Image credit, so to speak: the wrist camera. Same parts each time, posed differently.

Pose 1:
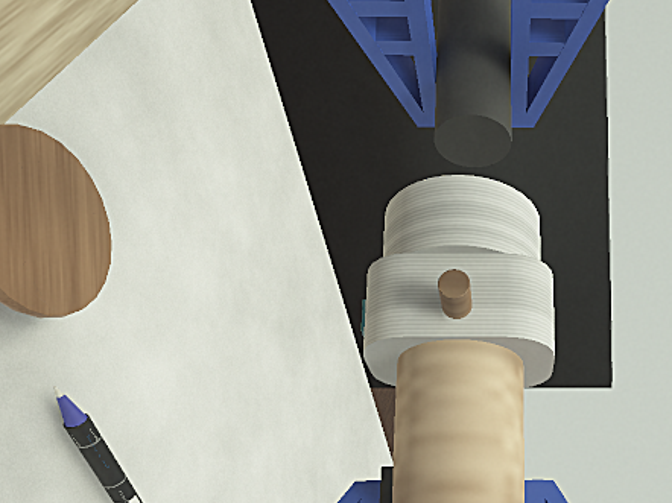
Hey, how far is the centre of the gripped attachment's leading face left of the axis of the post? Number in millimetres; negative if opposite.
1.4
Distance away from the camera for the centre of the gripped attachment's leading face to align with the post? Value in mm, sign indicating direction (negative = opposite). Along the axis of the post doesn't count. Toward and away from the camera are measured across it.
1.6
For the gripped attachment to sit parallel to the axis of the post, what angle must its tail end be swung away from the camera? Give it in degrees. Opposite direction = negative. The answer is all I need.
0.0
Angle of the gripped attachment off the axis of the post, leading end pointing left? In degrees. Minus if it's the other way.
0.0
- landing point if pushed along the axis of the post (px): [464, 135]

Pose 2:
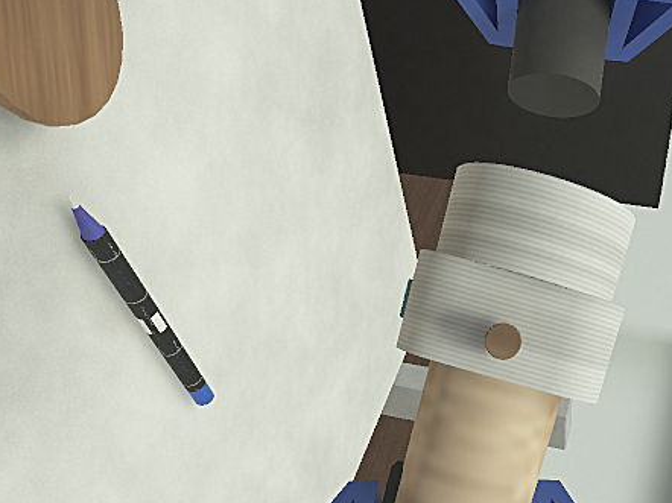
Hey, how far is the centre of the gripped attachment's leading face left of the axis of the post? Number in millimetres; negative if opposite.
-0.7
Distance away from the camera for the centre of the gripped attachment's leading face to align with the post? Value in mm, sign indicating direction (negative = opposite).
5.6
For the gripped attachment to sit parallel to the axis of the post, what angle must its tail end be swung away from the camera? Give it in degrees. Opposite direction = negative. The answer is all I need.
-7.8
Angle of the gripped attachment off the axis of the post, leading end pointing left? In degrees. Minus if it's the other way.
-8.6
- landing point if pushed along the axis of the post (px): [561, 77]

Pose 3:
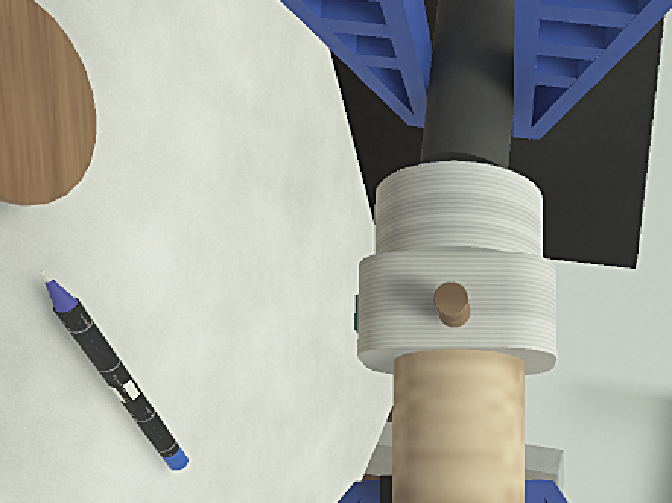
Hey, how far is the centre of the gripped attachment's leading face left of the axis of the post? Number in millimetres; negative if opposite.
0.1
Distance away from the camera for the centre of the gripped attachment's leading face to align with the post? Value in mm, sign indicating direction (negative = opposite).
0.2
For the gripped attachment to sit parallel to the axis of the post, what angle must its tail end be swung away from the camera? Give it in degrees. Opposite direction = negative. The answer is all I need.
2.4
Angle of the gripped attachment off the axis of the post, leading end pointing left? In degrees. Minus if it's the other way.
5.7
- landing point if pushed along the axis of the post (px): [462, 172]

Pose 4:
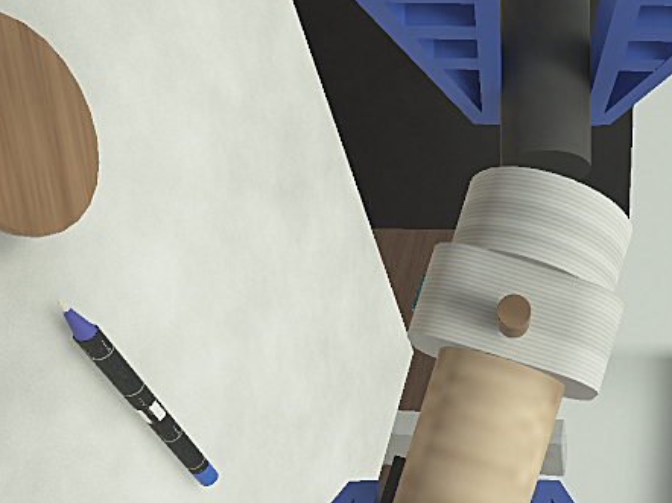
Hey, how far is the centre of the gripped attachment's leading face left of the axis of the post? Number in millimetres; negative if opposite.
-0.8
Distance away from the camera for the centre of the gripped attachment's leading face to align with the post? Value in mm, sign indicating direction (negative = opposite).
-1.4
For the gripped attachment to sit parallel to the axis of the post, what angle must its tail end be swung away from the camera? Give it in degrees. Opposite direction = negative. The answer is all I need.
2.9
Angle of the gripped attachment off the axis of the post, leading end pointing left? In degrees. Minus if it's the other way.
-16.8
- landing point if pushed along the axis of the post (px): [551, 173]

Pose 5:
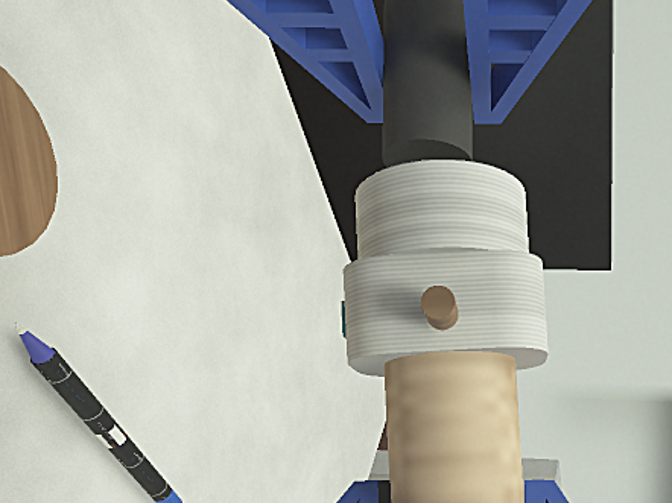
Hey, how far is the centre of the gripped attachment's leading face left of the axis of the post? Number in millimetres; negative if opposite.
-2.0
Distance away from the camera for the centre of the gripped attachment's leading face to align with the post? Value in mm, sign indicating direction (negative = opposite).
0.3
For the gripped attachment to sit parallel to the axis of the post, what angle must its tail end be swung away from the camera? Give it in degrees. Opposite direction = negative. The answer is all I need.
-1.2
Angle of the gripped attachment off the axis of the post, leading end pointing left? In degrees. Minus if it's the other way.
3.4
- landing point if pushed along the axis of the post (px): [441, 161]

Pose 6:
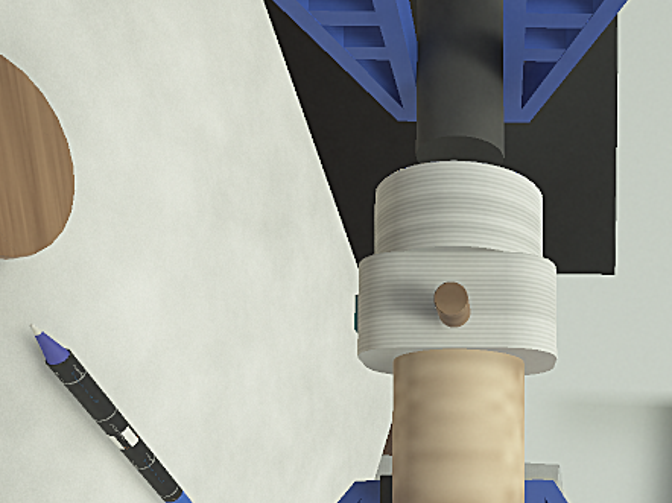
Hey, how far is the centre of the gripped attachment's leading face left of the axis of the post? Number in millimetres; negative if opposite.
0.0
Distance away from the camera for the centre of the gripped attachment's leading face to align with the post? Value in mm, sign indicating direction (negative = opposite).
0.0
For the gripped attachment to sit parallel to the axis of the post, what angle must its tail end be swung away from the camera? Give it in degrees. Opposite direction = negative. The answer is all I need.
0.0
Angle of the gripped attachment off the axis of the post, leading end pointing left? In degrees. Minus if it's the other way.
0.0
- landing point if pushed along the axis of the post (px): [460, 158]

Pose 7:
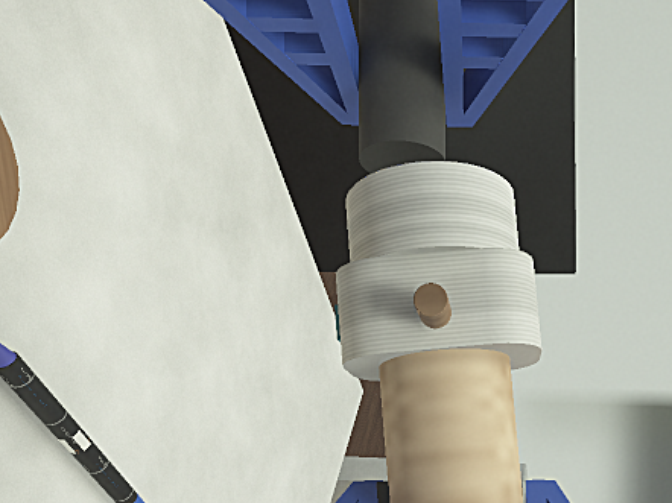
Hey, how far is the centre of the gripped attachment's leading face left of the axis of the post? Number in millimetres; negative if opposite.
-4.0
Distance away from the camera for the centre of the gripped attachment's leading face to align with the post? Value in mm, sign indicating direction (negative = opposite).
2.9
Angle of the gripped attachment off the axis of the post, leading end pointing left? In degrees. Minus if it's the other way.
4.2
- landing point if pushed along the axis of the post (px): [430, 153]

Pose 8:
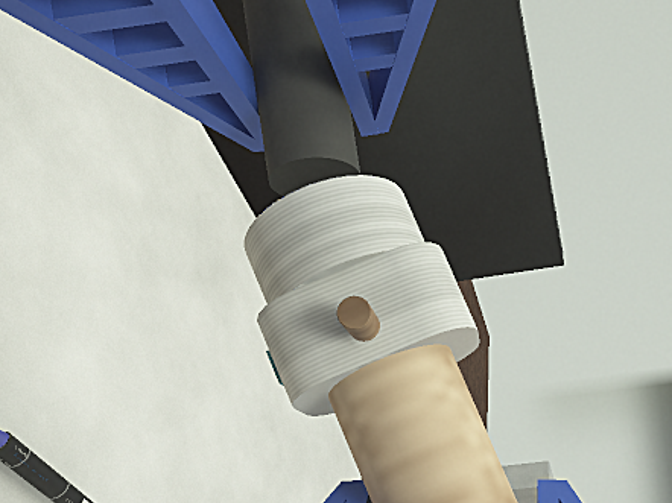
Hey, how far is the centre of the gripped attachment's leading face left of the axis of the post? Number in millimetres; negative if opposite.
-0.6
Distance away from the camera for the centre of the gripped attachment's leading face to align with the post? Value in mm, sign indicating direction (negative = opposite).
-2.5
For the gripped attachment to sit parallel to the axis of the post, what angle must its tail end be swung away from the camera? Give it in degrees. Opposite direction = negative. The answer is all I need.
3.1
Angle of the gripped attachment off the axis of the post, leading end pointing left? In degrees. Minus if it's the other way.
13.6
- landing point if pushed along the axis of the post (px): [321, 188]
